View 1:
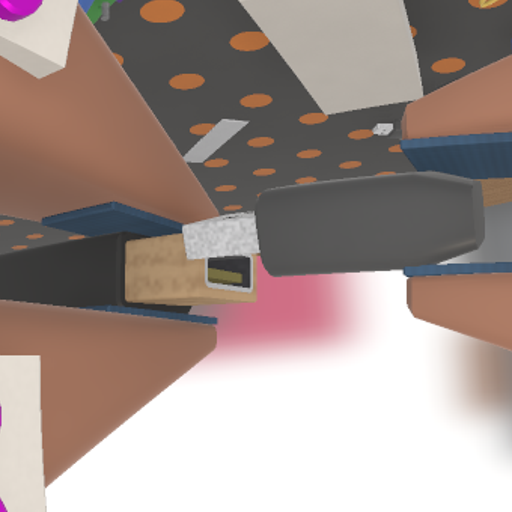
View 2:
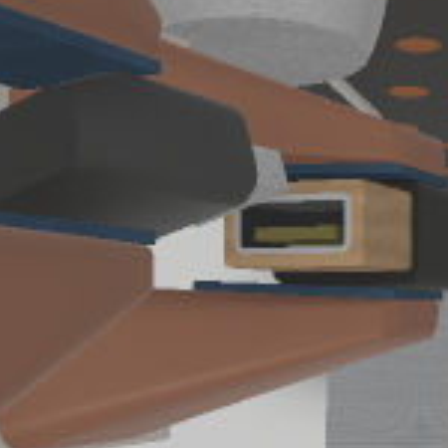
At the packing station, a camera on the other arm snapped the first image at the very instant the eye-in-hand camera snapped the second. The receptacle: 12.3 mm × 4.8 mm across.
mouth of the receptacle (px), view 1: (230, 269)
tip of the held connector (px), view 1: (207, 236)
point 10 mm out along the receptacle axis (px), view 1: (293, 264)
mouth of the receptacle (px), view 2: (291, 224)
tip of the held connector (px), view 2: (238, 189)
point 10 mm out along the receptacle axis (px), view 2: (244, 216)
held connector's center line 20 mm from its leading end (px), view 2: (130, 168)
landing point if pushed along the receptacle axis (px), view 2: (238, 189)
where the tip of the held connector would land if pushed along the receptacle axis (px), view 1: (206, 236)
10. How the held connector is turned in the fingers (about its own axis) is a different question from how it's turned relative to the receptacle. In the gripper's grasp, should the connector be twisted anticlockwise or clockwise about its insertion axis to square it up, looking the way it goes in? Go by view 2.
Clockwise
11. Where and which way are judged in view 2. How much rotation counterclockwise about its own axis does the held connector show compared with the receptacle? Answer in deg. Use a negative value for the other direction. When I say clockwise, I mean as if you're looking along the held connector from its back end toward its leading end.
+17
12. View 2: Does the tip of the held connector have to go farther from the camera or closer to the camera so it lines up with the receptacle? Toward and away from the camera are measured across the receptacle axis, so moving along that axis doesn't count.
closer
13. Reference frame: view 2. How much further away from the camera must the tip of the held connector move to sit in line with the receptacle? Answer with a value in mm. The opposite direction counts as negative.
-7
